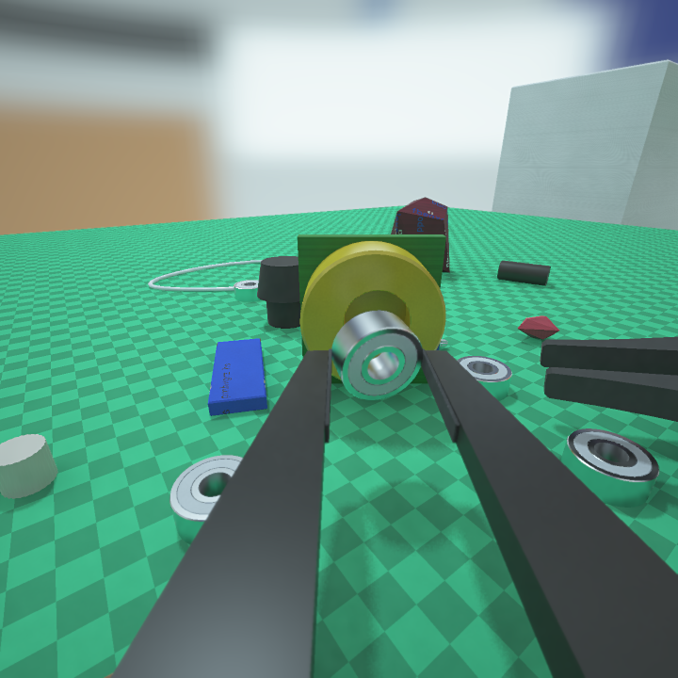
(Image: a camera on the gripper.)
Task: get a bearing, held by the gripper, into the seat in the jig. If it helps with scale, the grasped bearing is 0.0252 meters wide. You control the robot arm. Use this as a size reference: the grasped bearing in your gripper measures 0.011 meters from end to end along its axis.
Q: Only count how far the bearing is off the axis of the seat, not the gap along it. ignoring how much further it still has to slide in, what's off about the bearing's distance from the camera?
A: it's too close

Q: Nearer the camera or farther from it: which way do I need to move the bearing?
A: Farther from it.

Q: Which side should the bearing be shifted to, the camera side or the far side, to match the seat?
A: The far side, 6 mm.

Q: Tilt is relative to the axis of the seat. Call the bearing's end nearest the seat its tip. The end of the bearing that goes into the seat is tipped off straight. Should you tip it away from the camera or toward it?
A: away

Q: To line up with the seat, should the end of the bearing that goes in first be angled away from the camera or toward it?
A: away

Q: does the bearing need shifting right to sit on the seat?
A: yes

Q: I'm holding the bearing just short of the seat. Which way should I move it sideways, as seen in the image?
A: Right.

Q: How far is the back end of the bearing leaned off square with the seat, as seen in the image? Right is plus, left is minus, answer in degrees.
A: 14°

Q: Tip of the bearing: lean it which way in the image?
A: Right

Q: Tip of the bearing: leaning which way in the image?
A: Left
